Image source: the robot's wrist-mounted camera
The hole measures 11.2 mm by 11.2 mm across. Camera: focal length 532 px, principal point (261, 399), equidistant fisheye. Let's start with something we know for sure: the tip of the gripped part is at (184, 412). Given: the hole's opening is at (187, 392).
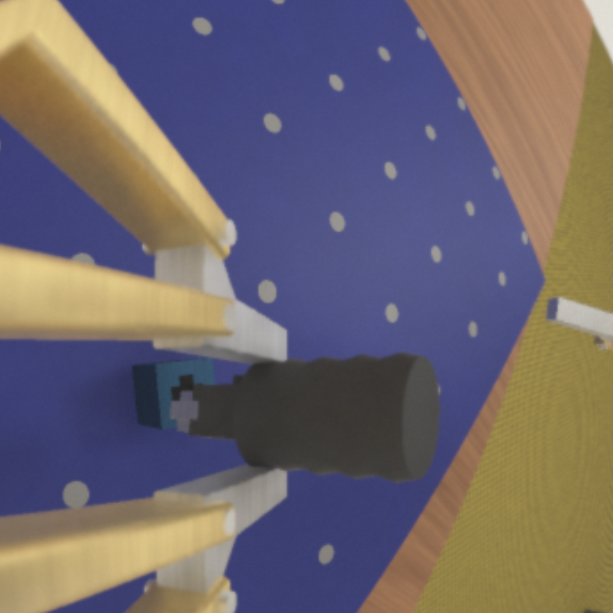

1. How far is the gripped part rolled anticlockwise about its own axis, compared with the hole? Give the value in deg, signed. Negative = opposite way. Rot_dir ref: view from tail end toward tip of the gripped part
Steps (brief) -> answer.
Across its tip, its midline runs from (182, 430) to (187, 393)
Matched to the hole, that would run from (186, 430) to (183, 393)
So it's rolled about 16° clockwise
=> -16
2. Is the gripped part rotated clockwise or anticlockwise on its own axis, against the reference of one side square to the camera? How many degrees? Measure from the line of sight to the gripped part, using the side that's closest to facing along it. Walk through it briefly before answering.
Across its tip, its midline runs from (182, 430) to (187, 393)
Square to the camera, that would run from (184, 430) to (185, 393)
So it's rolled about 6° clockwise
=> clockwise, 6°
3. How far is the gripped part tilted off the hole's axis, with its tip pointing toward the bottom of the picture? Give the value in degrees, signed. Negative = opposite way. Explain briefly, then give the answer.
Tip at (184, 412)
50 mm back along its center line: (335, 415)
If it were straight, that would be at (299, 427)
The difference has a component of 14.2 px toward the top of the picture
At about 4.8 px/mm, that's 14.2 / 4.8 = 3.0 mm
Its tail end leans asin(3.0 / 50) = 3° that way, so its tip points toward the bottom of the picture
=> +3
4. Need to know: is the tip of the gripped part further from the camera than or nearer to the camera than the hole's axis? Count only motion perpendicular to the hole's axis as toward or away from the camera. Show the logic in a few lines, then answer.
Tip at (184, 412), hole at (187, 392)
Gap along the axis ≈ 13.2 mm
Pushed straight in, it lands at (165, 409)
Its miss has a component of 21.1 px nearer to the camera
Scale that way ≈ 2.94 px/mm
Offset = 21.1 / 2.94 = 7.2 mm
=> nearer
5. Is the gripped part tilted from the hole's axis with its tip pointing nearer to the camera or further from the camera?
nearer
